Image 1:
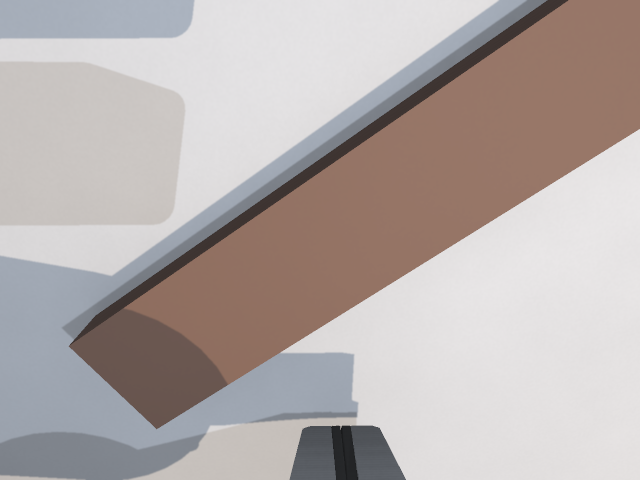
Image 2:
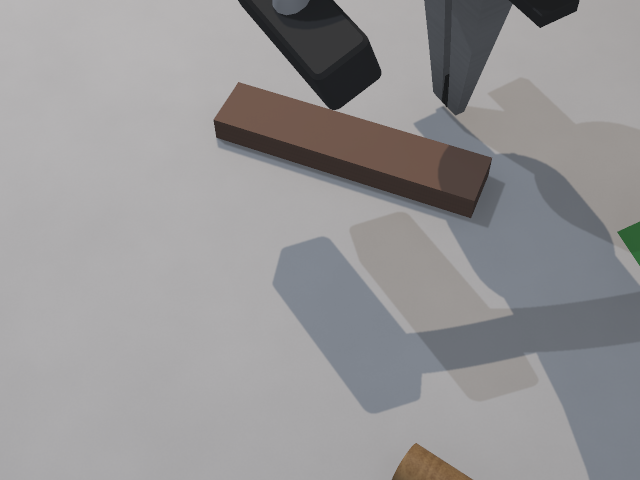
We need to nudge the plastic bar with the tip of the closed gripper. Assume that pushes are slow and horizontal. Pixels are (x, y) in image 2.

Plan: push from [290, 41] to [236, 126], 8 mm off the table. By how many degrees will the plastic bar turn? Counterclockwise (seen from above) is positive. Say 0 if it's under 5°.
22
